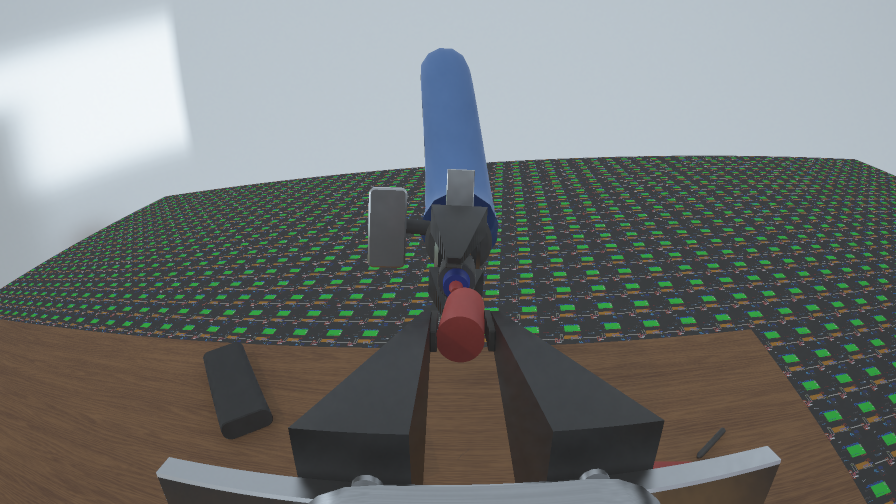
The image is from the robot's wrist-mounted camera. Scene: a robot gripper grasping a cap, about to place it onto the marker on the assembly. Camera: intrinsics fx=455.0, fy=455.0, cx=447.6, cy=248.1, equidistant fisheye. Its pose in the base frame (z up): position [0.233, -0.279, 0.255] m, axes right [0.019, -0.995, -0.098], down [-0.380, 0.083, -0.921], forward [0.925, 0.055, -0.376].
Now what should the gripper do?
Move the cap 4 mm left and 2 mm to the near side. Then guide it straight on.
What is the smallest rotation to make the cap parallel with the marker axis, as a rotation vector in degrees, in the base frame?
[0, -1, 2]
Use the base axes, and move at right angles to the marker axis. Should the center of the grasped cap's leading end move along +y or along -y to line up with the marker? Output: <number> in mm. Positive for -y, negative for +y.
-4
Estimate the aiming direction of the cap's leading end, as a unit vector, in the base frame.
[0.97, -0.03, -0.25]
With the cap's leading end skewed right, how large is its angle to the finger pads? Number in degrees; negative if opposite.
+4
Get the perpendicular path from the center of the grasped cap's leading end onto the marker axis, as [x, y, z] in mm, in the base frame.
[0.5, 4.1, 2.1]
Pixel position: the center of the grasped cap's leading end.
[464, 306]
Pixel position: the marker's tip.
[455, 292]
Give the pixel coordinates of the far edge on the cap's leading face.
[463, 324]
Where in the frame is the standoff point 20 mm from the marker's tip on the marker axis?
[454, 304]
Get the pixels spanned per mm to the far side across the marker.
2.1
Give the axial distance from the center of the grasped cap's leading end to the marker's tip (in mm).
16
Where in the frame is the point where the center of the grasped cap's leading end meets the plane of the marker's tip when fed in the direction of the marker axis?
[465, 296]
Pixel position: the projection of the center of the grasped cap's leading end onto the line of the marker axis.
[454, 302]
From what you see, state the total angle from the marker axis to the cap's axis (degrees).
2
